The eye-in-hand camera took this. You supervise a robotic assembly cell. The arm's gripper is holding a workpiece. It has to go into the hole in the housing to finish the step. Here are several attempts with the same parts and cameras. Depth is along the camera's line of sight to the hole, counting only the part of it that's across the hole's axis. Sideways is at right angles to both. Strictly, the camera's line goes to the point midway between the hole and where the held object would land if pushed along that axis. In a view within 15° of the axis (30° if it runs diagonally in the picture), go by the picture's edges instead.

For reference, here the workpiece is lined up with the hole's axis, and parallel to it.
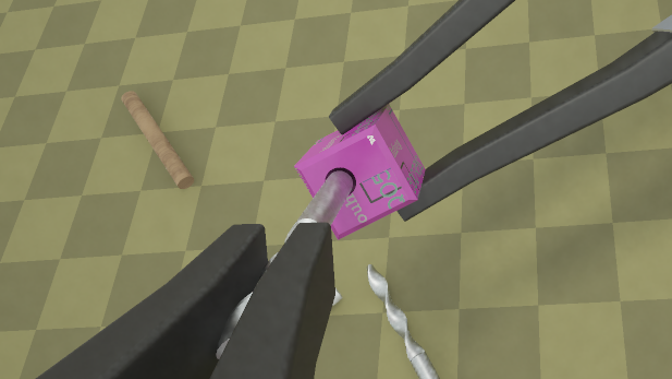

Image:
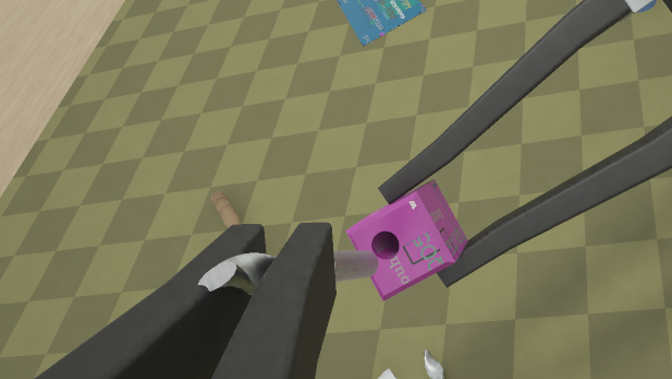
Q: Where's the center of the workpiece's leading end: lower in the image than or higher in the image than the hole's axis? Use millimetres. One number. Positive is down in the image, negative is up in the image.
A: 0

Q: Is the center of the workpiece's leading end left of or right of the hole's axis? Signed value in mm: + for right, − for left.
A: 0

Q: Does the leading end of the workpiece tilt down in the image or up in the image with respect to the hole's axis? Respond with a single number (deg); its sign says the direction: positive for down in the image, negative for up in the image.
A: 13

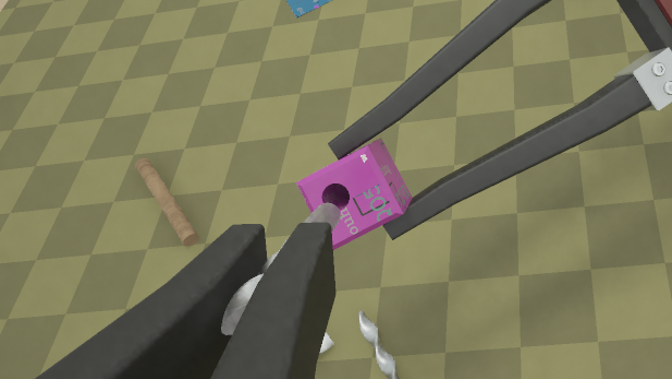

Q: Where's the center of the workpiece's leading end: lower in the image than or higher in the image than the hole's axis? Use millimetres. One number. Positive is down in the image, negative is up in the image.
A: 1

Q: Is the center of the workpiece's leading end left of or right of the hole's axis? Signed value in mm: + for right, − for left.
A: 3

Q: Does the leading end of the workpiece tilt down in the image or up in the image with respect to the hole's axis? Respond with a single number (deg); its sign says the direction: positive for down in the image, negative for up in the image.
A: 0

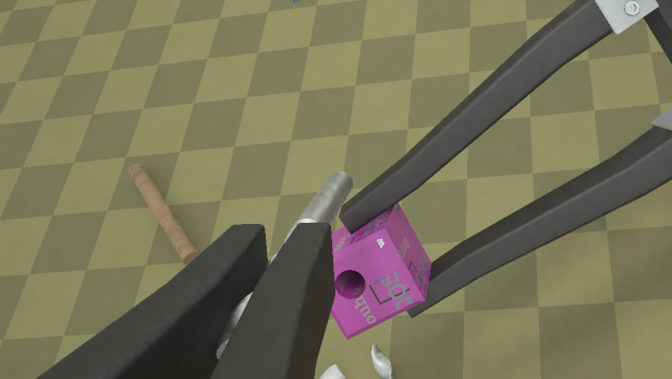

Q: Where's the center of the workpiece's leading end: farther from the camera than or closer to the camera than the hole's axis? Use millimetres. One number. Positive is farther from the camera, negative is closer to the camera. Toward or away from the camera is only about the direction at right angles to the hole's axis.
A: -26

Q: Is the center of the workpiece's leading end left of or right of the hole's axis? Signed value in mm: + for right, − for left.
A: -17

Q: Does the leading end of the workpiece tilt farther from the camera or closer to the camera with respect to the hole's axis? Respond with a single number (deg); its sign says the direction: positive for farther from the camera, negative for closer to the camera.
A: -3

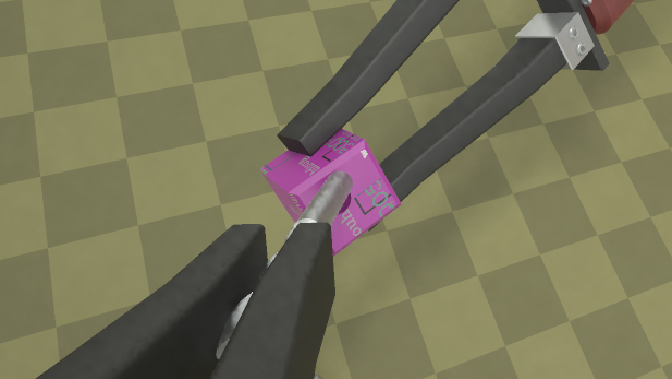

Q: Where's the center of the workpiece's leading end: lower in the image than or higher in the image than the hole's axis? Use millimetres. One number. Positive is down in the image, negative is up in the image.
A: -6

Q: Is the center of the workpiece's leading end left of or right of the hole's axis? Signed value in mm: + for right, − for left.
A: 0

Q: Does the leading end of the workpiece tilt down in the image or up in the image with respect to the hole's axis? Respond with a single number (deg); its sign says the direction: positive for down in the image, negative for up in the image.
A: -1

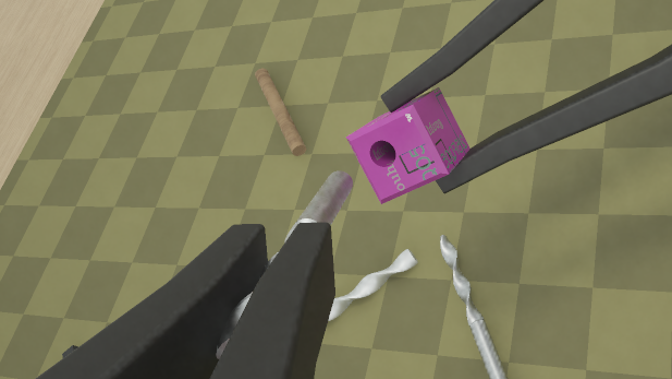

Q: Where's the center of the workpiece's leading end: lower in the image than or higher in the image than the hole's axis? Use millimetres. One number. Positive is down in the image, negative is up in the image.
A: 0

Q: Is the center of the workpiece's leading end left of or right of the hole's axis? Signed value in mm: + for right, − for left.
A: -2

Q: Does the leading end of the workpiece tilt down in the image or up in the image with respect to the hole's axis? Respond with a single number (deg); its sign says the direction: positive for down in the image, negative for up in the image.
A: 1
